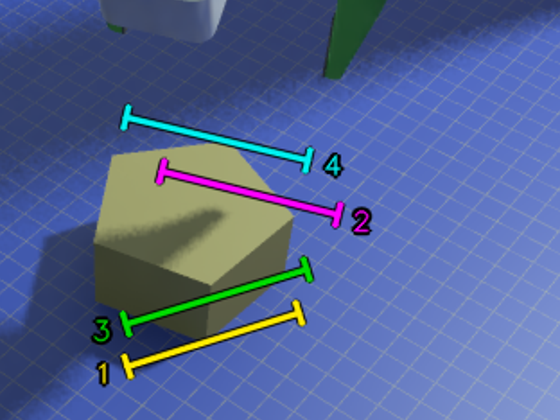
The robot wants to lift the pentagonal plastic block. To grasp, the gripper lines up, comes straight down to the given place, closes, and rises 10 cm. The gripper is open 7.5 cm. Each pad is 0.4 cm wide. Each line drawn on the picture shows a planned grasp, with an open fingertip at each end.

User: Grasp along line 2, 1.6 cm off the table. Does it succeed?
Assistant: No
